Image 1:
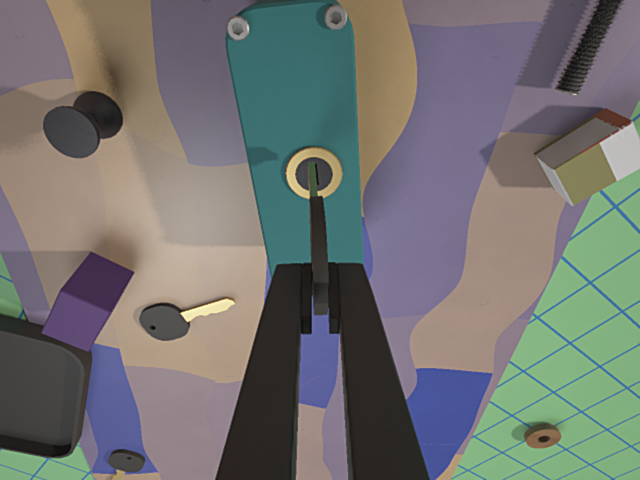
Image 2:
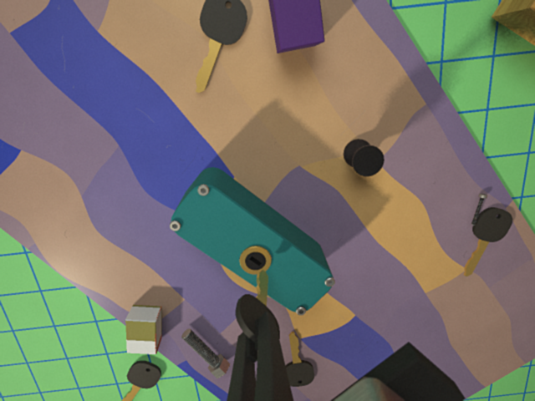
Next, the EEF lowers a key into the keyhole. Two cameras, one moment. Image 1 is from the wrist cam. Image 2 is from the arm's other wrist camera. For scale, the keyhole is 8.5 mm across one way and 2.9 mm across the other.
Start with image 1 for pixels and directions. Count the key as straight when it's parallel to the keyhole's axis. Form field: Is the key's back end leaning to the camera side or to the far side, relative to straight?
The back end leans 4° to the far side.
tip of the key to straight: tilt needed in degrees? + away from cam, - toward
+4°
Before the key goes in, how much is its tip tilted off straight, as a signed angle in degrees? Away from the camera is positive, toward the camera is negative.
-4°
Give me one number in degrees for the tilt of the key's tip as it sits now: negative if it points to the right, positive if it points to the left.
+3°
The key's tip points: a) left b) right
a
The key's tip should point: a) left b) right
b
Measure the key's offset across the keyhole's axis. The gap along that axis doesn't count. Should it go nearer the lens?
No
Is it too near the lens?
Yes
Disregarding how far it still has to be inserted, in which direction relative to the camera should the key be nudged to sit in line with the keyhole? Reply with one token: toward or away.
away
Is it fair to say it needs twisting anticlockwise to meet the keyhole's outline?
Yes
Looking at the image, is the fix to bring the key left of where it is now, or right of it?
The fix is to bring it right.
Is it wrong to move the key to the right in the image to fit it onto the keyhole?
No
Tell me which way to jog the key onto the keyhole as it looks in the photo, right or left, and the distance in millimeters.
Right, 1.0 millimeters
